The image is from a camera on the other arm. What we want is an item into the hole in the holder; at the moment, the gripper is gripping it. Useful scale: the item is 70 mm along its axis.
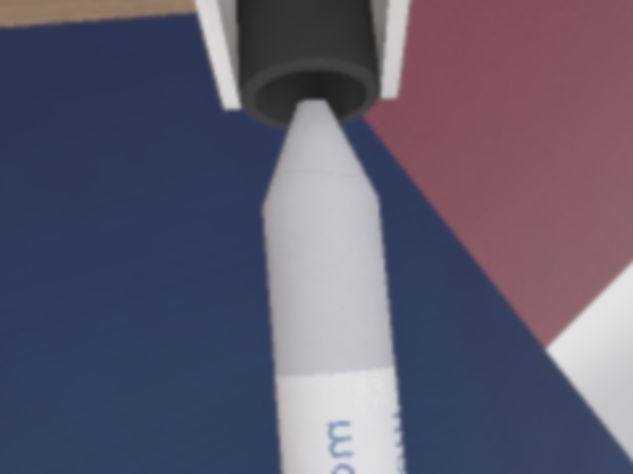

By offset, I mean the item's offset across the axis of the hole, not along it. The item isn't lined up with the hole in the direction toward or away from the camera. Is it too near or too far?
Too near
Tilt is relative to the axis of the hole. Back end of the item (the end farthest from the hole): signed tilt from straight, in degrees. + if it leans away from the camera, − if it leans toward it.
14°
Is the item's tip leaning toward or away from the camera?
It's leaning toward the camera.
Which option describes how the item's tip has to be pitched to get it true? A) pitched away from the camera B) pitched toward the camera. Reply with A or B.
A
